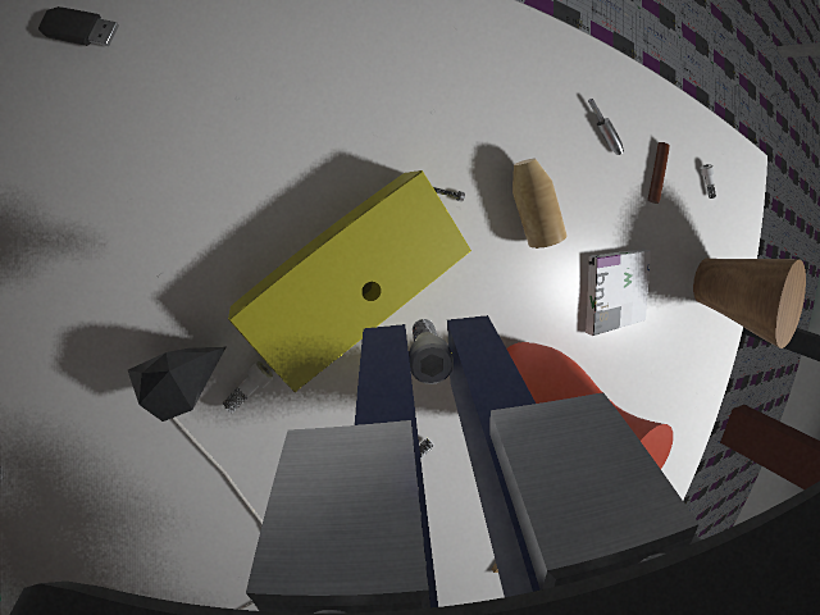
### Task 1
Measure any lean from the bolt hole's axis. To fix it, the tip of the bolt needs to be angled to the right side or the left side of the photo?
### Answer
It needs to be angled to the left side.
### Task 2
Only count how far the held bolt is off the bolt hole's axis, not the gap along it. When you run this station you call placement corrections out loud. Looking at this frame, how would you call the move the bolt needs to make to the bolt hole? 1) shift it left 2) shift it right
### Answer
1
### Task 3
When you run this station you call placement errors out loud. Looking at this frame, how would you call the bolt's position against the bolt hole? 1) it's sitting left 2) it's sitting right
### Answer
2
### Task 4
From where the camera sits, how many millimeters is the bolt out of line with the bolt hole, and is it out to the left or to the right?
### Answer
1.6 mm, to the right
